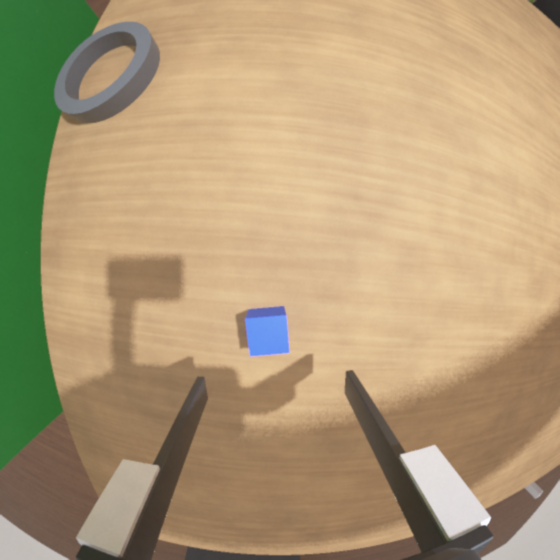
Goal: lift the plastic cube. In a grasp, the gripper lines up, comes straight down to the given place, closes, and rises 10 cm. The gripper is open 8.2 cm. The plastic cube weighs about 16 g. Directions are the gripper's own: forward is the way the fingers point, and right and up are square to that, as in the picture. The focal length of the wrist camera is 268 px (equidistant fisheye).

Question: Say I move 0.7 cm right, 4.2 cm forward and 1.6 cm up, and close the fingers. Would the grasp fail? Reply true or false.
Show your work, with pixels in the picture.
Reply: Open fingertips: (226, 339) and (340, 334)
Their height above the table: 1.0 cm
Way in: clear.
The fingers overlap it by 1.6 cm from their tips.
Width at the pads: 2.6 cm
Once gripped, the pads press on it head-on.
Weight: about 16 g
Center of mass: (267, 330), 0.9 cm horizontally from the middle of where it's gripped
The pads can hold that.
Answer: false
